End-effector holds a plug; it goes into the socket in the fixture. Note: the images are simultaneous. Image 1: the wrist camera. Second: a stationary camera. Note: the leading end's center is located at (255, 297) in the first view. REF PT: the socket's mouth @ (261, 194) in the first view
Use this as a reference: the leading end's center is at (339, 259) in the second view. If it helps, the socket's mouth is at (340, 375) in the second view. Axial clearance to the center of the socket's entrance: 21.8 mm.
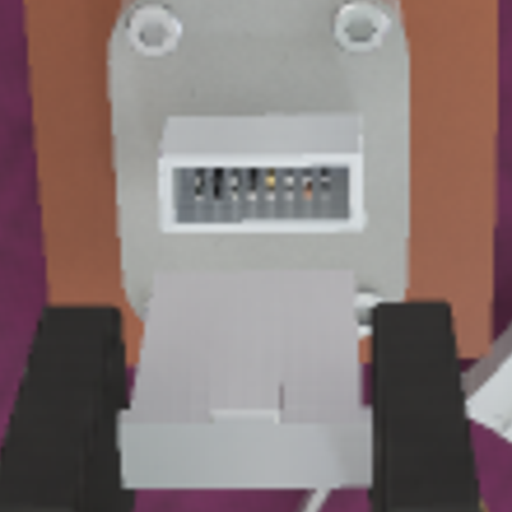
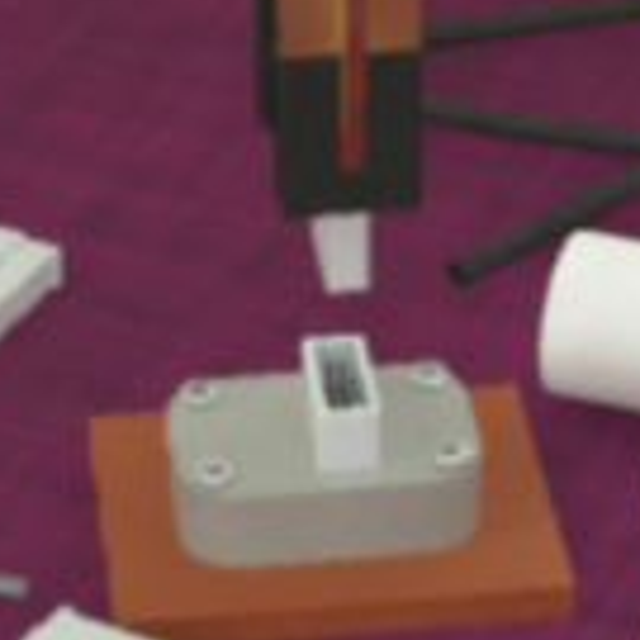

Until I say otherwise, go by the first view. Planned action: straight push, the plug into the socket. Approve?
Yes. It's lined up and straight, so guide it straight in.
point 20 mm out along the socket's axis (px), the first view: (256, 287)
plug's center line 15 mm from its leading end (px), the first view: (250, 383)
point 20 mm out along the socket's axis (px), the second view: (339, 269)
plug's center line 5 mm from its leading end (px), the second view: (339, 232)
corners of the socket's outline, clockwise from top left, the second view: (311, 344), (354, 341), (370, 407), (326, 410)
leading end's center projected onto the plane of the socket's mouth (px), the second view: (340, 375)
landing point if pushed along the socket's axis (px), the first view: (261, 194)
